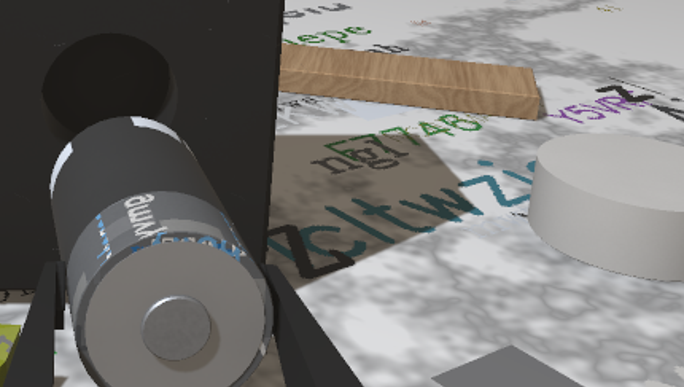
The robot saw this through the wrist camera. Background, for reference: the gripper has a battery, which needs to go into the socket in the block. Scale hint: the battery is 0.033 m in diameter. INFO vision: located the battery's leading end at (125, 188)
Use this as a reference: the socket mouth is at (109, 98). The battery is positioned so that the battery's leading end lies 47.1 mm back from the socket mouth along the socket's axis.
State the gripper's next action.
Tilt the battery's back end 3° left and 3° away from the camera, pivoting on its tip. Move the battery 4 mm towards the camera. Then push it straight in.
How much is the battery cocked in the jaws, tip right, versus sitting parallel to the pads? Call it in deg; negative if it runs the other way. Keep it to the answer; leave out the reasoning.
-5
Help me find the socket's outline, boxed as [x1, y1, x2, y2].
[41, 33, 177, 161]
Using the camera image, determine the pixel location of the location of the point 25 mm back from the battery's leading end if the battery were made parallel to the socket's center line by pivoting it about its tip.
(136, 241)
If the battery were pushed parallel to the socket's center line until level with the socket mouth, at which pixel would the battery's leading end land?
(109, 111)
